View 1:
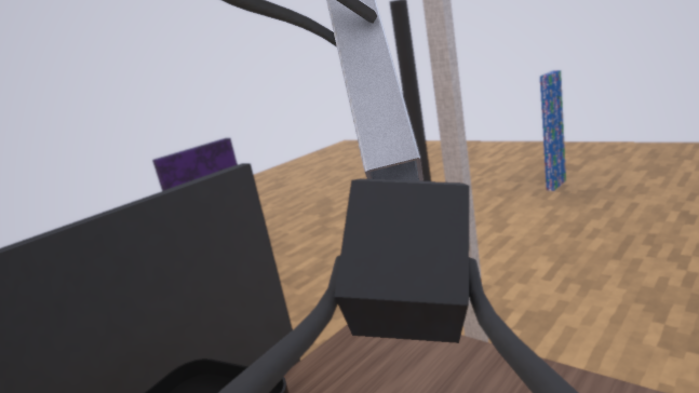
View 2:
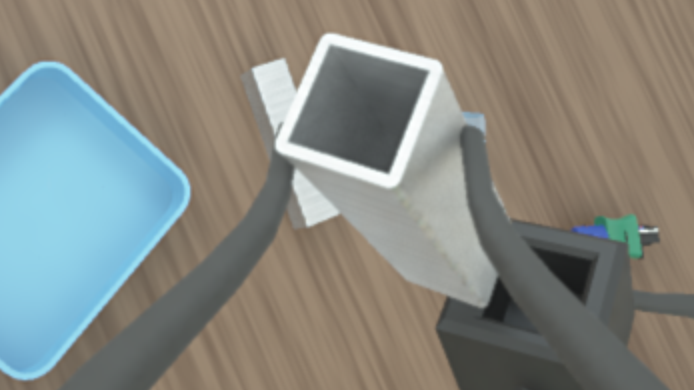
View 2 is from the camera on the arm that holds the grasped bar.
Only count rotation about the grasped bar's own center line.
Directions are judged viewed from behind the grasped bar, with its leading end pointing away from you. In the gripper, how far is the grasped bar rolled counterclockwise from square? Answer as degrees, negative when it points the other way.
-20
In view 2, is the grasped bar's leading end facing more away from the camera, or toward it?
Away
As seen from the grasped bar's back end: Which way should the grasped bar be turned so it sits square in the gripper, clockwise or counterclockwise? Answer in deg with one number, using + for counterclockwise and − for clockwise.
20
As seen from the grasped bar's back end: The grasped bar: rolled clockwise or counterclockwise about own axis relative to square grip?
Clockwise
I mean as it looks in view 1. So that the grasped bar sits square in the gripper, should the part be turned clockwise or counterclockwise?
Clockwise
